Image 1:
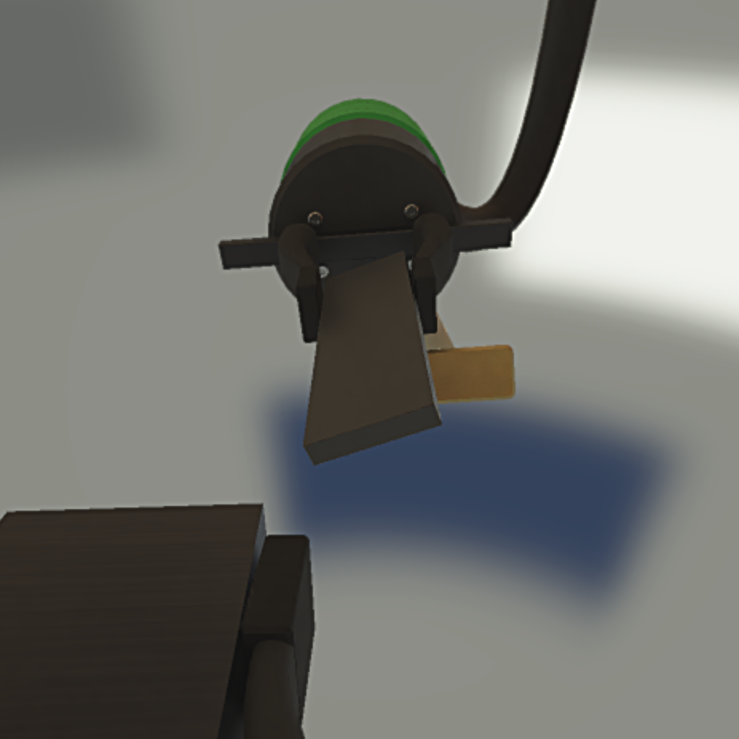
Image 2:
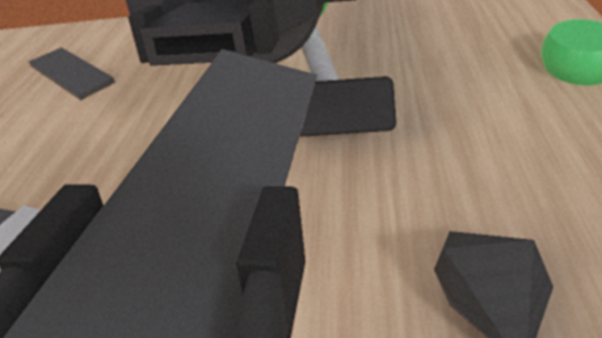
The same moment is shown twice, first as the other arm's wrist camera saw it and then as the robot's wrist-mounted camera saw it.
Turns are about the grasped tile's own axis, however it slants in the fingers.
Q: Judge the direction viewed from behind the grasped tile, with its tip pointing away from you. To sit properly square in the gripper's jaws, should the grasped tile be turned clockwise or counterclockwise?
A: counterclockwise
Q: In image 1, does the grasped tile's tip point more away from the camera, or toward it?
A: toward
